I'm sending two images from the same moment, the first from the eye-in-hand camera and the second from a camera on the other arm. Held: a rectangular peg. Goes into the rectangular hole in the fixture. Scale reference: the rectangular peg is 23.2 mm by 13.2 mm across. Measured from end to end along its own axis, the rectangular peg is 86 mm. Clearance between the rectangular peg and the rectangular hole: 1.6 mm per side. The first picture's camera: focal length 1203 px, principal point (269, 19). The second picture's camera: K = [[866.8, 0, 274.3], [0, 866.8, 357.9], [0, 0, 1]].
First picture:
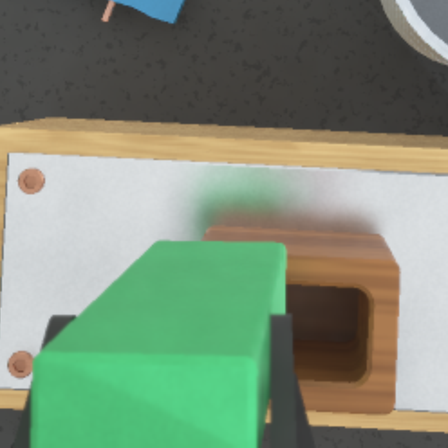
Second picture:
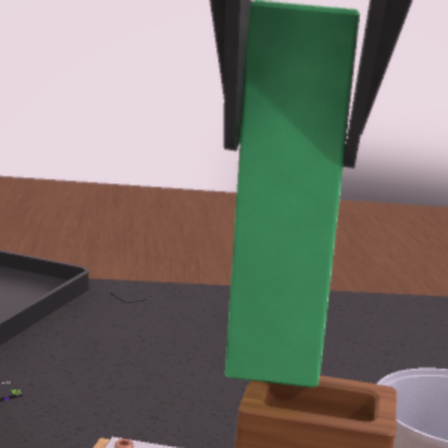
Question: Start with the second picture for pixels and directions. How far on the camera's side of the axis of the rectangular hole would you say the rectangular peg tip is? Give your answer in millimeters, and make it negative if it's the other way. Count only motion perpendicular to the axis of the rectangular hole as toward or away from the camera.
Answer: -9.5
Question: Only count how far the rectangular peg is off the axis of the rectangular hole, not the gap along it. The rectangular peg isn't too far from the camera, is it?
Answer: Yes, it is.
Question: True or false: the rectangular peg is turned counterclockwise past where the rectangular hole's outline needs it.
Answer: True
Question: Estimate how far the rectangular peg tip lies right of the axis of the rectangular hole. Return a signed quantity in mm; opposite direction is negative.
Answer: -12.5
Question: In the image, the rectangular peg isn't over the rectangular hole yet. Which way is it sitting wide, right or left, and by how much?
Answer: Left, 12.5 mm
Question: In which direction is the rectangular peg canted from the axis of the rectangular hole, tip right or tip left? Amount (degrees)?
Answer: Right, 1 deg
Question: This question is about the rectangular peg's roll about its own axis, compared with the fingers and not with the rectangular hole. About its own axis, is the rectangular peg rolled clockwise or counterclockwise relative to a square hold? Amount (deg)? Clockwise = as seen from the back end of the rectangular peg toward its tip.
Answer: Clockwise, 1 deg
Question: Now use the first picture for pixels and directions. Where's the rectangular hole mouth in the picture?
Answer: (291, 332)
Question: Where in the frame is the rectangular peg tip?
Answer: (219, 279)
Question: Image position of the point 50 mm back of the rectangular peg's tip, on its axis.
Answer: (184, 342)
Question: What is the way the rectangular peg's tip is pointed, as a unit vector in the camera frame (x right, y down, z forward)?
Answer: [0.05, 0.05, 1.00]
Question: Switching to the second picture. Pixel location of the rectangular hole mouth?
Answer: (321, 397)
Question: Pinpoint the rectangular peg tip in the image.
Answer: (273, 373)
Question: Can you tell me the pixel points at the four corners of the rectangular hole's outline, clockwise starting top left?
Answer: (272, 375), (376, 392), (374, 421), (262, 403)
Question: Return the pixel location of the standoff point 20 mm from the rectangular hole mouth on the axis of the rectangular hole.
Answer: (332, 321)
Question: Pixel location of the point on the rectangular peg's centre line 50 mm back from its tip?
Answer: (291, 175)
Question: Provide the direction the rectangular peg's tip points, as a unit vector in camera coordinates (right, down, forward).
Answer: [-0.08, 0.91, 0.40]
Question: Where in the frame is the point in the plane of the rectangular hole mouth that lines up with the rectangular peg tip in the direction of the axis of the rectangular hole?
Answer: (273, 375)
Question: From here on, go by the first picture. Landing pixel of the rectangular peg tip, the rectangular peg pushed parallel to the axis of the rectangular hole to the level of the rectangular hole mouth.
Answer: (219, 278)
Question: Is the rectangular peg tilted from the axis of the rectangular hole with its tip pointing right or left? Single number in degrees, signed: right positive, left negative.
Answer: 1
